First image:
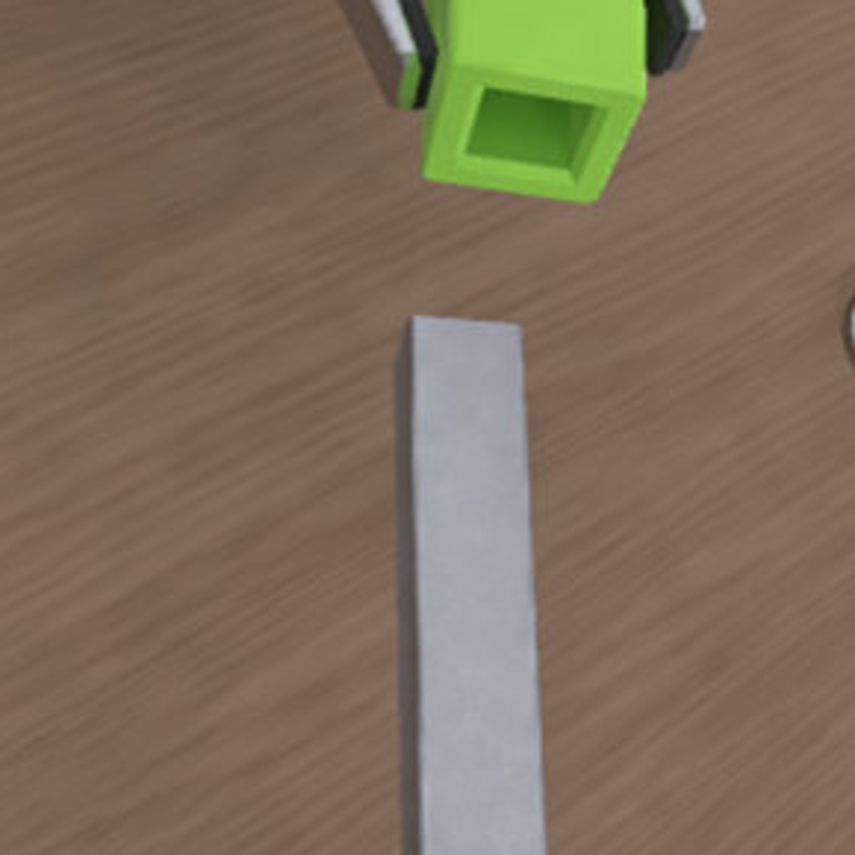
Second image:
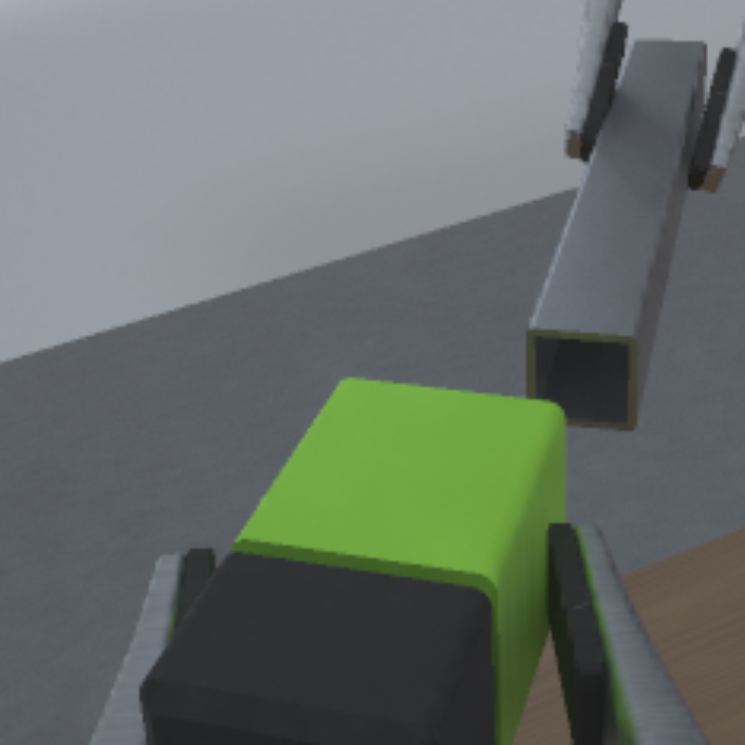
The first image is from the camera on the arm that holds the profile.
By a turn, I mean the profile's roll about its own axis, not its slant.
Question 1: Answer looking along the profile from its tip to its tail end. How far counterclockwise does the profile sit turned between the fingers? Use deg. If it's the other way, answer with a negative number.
+11.7
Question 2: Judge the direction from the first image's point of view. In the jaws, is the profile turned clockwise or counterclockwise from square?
clockwise
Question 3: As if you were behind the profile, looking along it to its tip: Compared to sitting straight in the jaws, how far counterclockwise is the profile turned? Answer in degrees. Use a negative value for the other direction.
-11.7
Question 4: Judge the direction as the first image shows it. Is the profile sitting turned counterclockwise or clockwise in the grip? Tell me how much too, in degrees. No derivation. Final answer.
clockwise, 11.7 degrees
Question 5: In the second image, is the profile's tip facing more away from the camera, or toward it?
toward
